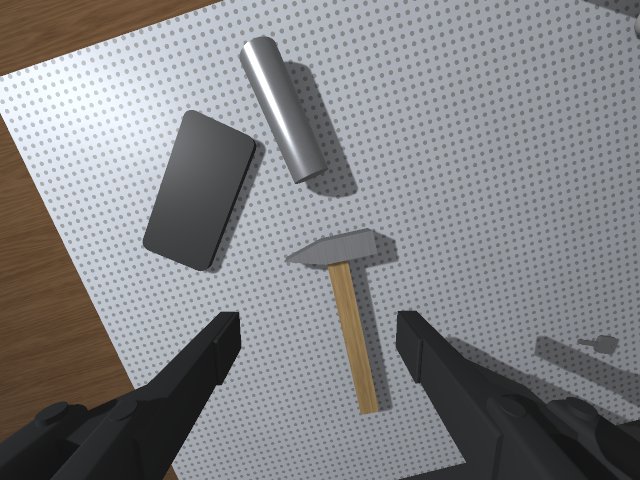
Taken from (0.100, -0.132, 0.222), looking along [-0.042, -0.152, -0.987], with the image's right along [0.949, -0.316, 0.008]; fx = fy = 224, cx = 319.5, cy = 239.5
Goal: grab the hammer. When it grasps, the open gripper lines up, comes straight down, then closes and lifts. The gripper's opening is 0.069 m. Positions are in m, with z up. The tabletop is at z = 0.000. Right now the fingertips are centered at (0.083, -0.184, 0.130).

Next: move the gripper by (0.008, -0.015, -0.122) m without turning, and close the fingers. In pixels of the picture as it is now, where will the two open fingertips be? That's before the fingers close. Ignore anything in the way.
(295, 272) and (365, 271)

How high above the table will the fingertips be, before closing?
0.008 m

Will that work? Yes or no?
Yes

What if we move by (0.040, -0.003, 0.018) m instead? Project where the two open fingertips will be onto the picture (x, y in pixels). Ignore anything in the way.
(330, 330) and (521, 329)

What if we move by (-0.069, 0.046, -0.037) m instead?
(124, 260) and (241, 260)

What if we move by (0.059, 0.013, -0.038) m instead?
(347, 245) and (464, 245)
